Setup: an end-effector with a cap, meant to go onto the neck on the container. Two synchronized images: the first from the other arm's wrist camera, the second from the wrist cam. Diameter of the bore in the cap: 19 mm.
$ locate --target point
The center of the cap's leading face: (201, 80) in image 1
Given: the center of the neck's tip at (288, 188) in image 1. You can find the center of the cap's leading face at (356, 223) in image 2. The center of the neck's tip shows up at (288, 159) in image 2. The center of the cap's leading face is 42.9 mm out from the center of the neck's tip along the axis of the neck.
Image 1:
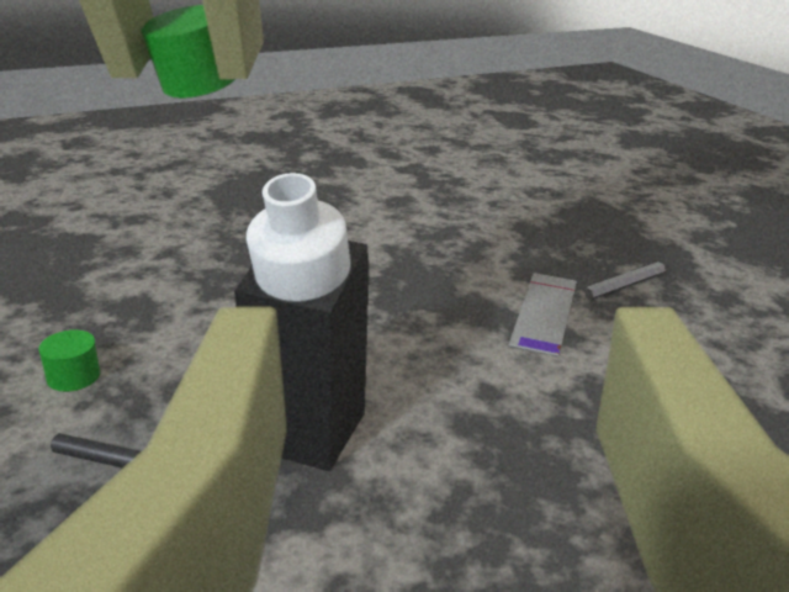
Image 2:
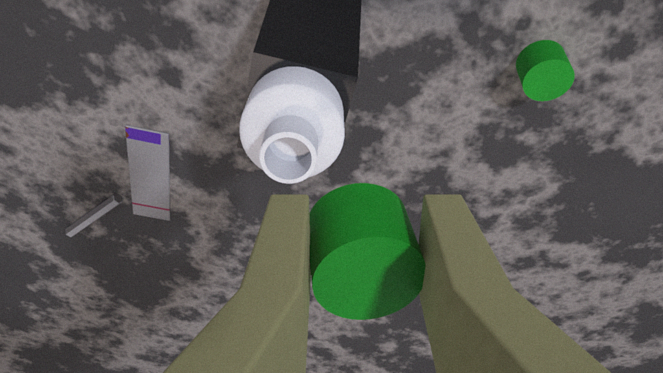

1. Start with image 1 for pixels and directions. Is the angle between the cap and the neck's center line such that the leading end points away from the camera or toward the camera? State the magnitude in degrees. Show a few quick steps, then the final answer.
Leading end at (201, 80)
10 mm back along its center line: (190, 47)
If it were straight, that would be at (193, 48)
The difference has a component of 1.9 px away from the camera
At about 1.62 px/mm, that's 1.9 / 1.62 = 1.2 mm
Its tail end leans asin(1.2 / 10) = 7° that way, so its leading end points toward the camera
So: 7° toward

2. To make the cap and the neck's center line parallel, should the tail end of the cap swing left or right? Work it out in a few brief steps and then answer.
Leading end at (201, 80)
10 mm back along its center line: (190, 47)
If it were straight, that would be at (193, 48)
The difference has a component of 2.6 px left
At about 3.59 px/mm, that's 2.6 / 3.59 = 0.7 mm
Its tail end leans asin(0.7 / 10) = 4° that way, so its leading end points right
So: right

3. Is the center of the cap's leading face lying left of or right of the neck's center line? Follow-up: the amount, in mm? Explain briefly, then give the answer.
Leading end at (201, 80), neck at (288, 188)
Gap along the axis ≈ 42.9 mm
Pushed straight on, it lands at (229, 197)
Its miss has a component of 59.7 px left
Scale that way ≈ 3.03 px/mm
Offset = 59.7 / 3.03 = 19.7 mm
So: 19.7 mm left
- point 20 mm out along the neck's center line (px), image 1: (280, 137)
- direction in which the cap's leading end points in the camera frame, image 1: [0.14, 0.76, 0.63]
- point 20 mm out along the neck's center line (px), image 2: (282, 193)
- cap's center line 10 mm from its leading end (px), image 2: (363, 253)
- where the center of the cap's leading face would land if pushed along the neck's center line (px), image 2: (350, 141)
